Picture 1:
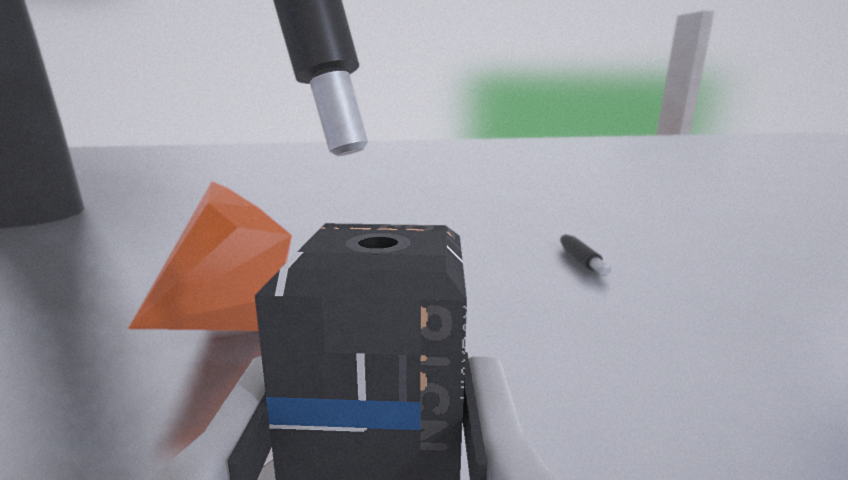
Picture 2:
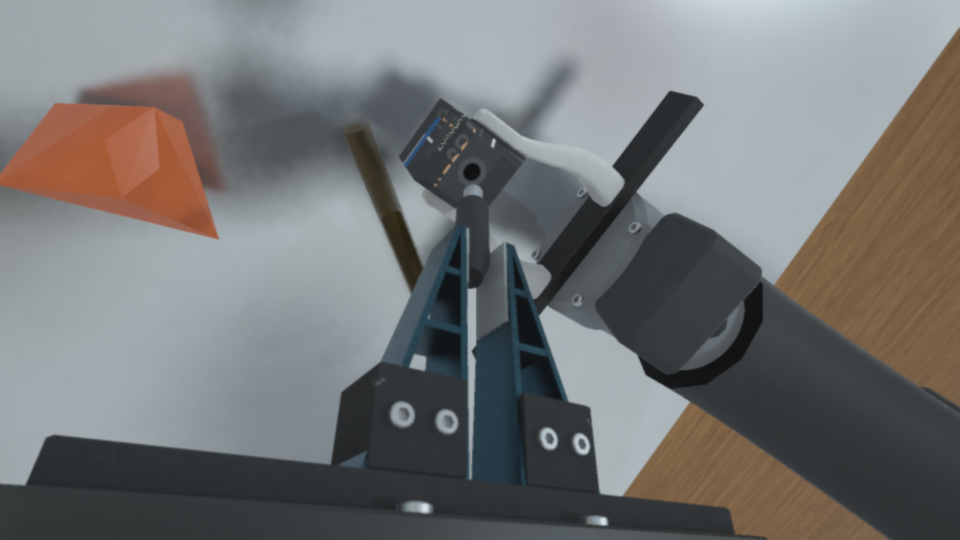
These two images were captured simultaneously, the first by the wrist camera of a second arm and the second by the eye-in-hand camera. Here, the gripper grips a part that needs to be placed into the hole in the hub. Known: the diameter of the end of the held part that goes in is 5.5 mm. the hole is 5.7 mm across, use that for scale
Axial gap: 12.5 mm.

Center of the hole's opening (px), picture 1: [378, 242]
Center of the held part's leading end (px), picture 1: [350, 152]
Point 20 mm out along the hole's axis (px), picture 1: [374, 95]
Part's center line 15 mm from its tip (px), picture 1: [319, 42]
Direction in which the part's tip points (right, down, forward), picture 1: [0.26, 0.96, 0.10]
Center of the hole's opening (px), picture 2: [471, 172]
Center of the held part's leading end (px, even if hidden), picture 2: [473, 192]
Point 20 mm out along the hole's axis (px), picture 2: [493, 192]
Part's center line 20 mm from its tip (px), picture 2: [472, 225]
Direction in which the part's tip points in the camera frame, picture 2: [0.00, -0.57, 0.82]
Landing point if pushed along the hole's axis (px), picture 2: [461, 179]
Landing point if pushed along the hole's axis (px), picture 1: [353, 239]
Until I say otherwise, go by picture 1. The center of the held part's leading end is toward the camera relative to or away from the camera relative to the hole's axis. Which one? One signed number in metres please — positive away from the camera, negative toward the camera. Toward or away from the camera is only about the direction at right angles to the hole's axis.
0.0020
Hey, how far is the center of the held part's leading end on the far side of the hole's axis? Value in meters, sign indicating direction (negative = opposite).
0.0020
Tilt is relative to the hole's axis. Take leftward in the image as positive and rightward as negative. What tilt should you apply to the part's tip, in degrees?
14°
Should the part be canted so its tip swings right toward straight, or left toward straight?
Left
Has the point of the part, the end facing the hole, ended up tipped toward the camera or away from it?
Toward the camera
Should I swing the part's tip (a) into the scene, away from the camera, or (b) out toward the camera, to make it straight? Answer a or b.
a
